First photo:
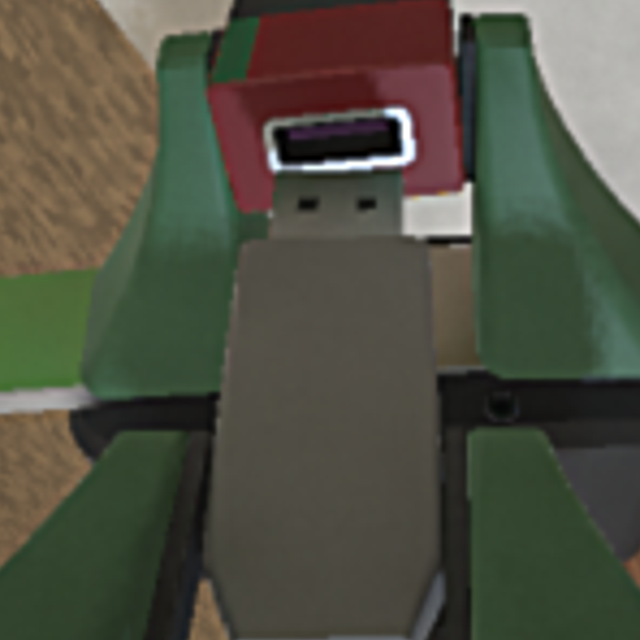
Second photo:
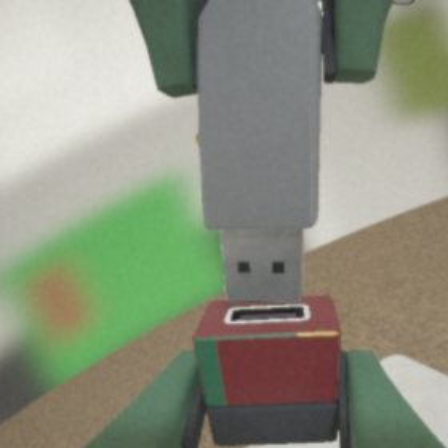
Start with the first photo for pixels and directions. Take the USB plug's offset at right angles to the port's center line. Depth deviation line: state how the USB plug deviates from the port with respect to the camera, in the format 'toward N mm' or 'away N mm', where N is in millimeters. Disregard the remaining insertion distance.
away 2.4 mm
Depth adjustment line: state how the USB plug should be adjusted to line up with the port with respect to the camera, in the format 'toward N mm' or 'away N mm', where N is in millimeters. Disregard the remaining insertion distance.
toward 2.4 mm
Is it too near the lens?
No
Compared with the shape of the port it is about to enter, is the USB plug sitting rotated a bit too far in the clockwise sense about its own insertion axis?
Yes
